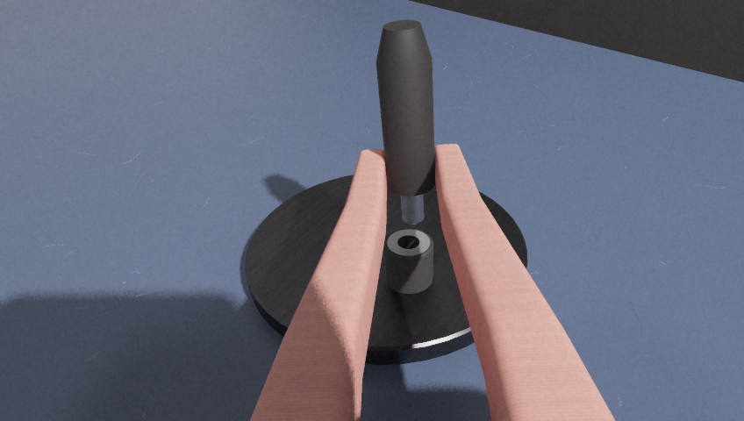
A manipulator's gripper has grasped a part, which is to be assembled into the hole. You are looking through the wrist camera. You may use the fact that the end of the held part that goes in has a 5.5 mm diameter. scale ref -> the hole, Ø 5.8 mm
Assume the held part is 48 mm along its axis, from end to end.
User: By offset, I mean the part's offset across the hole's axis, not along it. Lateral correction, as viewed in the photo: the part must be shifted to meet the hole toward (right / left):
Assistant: Left
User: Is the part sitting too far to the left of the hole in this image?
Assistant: No
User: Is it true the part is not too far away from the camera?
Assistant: No
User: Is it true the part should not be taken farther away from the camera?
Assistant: Yes
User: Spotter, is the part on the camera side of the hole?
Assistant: No
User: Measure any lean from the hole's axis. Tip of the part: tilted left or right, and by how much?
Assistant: Right by 2°
